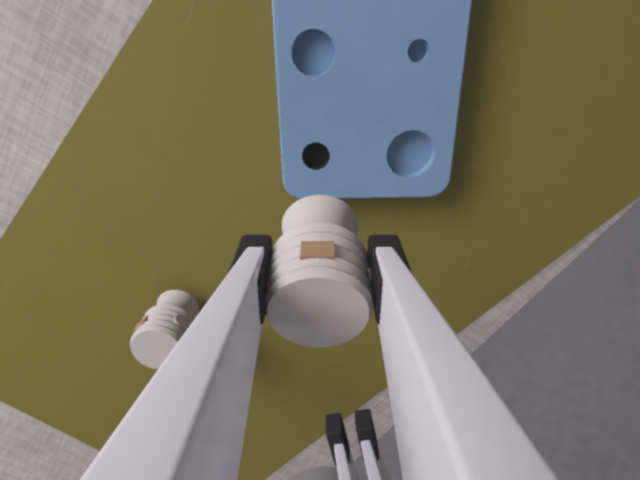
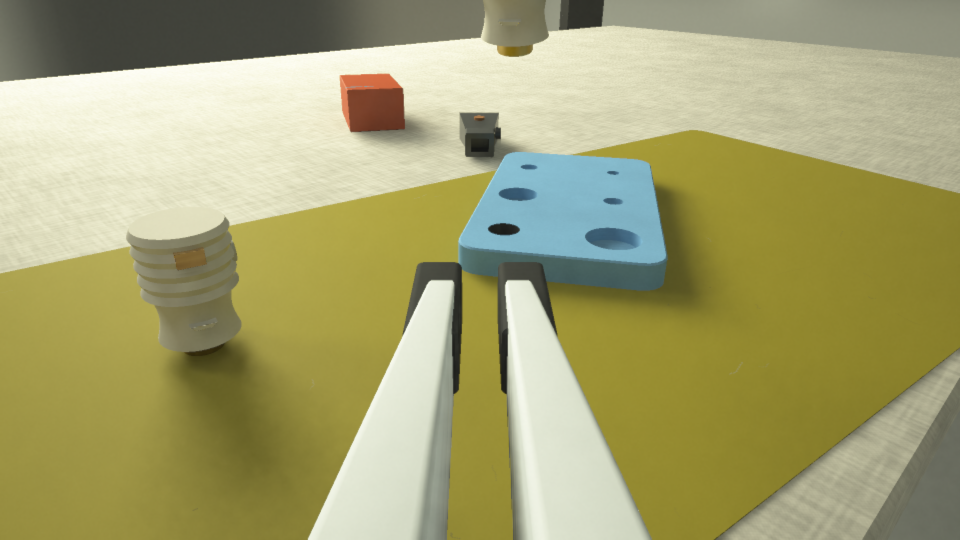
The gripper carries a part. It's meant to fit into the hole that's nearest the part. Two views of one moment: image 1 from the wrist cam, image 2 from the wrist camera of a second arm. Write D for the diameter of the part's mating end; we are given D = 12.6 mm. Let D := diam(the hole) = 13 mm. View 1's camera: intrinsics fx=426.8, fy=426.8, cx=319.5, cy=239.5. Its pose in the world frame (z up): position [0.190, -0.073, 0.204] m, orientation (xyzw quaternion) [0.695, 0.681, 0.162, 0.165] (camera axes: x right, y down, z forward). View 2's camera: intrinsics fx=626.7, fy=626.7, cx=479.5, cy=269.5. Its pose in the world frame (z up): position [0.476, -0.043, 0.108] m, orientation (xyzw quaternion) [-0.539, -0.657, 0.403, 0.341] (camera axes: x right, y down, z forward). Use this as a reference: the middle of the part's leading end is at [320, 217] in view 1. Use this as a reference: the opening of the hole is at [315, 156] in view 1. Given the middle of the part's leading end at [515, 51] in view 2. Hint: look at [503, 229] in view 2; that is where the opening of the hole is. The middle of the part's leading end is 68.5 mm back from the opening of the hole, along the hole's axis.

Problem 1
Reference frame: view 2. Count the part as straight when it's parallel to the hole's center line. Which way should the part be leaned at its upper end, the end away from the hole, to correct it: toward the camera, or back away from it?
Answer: Back away from it

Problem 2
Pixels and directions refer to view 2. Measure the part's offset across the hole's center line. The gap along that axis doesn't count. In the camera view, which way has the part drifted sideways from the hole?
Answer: To the right

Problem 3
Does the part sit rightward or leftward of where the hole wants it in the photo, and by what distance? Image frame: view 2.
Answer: Rightward, 1.9 mm

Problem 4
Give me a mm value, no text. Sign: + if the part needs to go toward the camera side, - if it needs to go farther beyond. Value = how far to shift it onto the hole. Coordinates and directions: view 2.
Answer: -1.0

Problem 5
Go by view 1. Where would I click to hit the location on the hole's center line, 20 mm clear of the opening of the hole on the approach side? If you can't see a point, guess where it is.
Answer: [315, 169]

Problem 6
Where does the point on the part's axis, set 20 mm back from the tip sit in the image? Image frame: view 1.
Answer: [319, 258]

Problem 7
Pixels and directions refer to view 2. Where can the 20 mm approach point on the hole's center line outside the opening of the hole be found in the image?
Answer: [505, 181]

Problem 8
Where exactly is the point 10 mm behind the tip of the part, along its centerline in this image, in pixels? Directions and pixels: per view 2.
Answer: [514, 22]

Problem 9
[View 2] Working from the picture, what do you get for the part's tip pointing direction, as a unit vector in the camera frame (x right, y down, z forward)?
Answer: [0.04, 0.79, 0.61]

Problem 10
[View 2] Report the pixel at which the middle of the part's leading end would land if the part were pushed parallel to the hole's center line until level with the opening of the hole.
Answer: [508, 230]

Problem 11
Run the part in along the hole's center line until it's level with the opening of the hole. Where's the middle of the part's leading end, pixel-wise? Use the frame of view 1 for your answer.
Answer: [320, 157]
